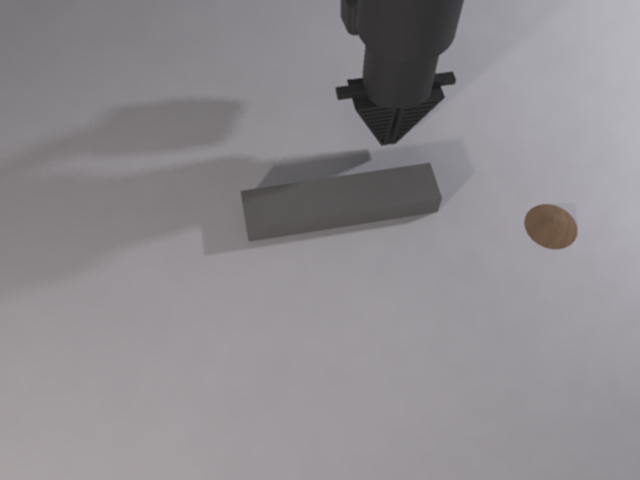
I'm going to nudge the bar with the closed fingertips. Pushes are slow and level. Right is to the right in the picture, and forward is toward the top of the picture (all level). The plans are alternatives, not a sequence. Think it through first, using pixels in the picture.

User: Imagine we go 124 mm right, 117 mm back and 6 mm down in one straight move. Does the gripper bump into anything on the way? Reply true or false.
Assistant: Path of the gripper's tip: (387, 139) to (557, 267)
Height above the table: 15 mm to 9 mm
After 33 mm, a finger hits the bar at (411, 165).
Answer: true

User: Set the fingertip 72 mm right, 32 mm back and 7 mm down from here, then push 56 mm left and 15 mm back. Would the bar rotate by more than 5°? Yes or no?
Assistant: Center of mass: (340, 201)
Path: (475, 176) to (409, 191)
Looking along the push, its line passes 3 mm left of the center of mass.
That leaves almost no lever to turn it.
Answer: No
